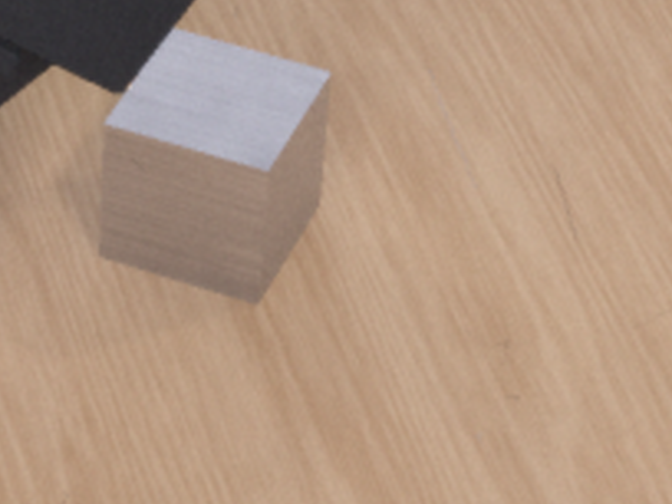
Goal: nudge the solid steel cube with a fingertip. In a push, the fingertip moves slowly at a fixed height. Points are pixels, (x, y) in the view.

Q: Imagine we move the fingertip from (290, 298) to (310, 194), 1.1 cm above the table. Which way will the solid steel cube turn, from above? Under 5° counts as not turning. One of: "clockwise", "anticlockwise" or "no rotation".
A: anticlockwise

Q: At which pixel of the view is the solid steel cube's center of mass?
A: (214, 165)
